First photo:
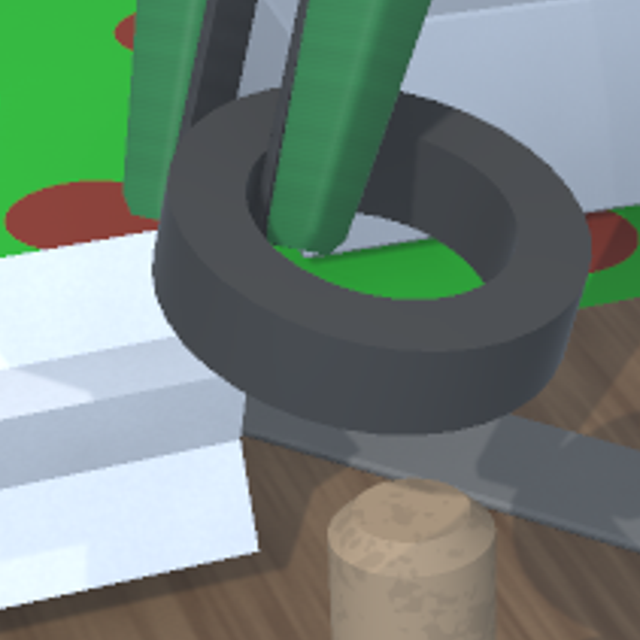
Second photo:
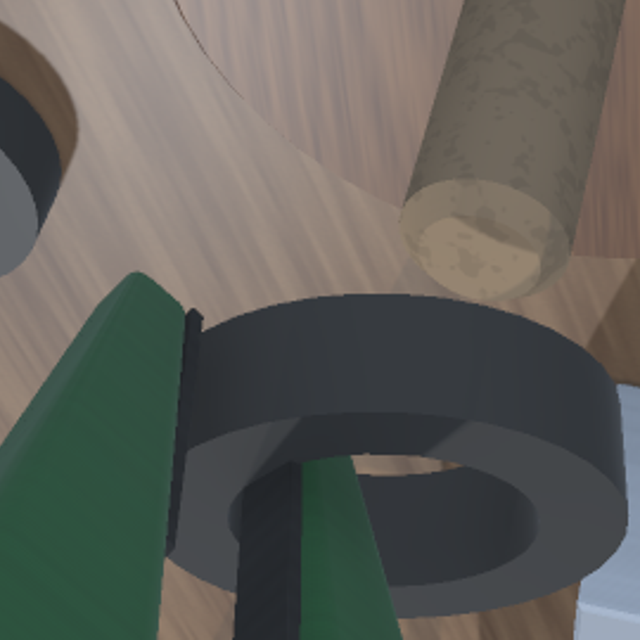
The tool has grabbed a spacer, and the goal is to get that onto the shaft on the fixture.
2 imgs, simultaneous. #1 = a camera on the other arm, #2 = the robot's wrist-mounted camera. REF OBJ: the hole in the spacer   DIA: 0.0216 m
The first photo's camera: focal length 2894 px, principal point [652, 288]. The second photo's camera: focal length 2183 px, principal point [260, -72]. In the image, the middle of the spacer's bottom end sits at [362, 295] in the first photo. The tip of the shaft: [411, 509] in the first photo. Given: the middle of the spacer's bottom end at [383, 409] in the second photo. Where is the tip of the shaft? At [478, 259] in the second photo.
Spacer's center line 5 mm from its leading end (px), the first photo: [374, 247]
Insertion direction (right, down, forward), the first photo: [-0.02, 0.88, 0.47]
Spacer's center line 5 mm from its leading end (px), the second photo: [383, 473]
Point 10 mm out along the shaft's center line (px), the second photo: [453, 357]
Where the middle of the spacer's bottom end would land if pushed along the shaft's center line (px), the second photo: [435, 222]
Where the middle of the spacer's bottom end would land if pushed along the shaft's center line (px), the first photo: [368, 489]

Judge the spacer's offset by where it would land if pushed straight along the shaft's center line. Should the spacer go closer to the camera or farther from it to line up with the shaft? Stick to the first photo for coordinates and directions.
Closer

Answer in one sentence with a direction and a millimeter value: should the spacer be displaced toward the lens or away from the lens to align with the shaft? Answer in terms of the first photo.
It should be displaced 3.3 mm toward the lens.

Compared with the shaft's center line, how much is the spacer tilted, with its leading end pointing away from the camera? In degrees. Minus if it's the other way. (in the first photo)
11

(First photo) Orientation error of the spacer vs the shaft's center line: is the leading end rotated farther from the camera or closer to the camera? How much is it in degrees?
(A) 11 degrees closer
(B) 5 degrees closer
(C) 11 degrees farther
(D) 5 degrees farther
C

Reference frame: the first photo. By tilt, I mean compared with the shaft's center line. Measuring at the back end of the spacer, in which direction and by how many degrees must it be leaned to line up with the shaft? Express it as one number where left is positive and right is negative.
+12°

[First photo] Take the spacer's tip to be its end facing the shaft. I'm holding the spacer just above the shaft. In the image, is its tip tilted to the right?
No
